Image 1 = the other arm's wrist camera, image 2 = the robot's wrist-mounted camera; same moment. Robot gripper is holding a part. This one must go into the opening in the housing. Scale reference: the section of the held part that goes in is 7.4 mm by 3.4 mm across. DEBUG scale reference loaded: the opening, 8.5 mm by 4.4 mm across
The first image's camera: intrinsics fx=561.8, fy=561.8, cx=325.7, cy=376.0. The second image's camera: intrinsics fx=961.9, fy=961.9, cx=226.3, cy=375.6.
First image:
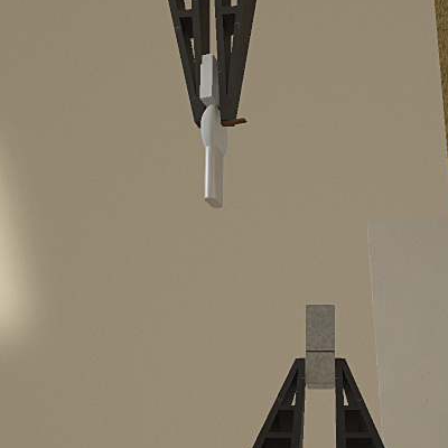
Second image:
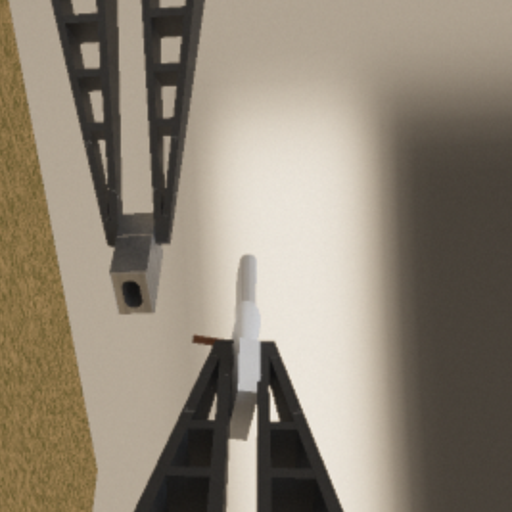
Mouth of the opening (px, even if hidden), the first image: (320, 310)
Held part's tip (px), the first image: (213, 203)
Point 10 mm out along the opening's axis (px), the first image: (320, 279)
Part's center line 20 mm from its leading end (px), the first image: (214, 136)
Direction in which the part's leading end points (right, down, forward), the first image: [0.01, 0.99, -0.14]
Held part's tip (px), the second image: (246, 267)
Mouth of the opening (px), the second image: (132, 294)
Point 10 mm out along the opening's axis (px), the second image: (127, 322)
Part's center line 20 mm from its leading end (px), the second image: (244, 332)
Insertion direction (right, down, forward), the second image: [0.04, -0.70, 0.71]
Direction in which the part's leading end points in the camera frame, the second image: [0.03, -0.68, 0.73]
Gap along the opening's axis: 24.1 mm
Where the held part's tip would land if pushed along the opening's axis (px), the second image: (249, 199)
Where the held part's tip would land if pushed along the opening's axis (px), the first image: (210, 285)

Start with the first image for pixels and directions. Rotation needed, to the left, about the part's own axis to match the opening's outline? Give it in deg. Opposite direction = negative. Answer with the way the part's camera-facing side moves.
-14

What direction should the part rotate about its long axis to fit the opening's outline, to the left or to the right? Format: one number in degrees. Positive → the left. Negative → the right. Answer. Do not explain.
-14

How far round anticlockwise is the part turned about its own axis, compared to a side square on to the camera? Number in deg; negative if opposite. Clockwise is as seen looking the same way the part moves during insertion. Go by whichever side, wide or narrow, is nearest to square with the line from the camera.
-26

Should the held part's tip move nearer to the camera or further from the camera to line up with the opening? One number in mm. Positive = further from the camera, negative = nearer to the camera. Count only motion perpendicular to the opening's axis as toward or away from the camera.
+21.8

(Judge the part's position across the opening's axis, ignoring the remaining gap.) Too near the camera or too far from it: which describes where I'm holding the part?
Too near the camera.
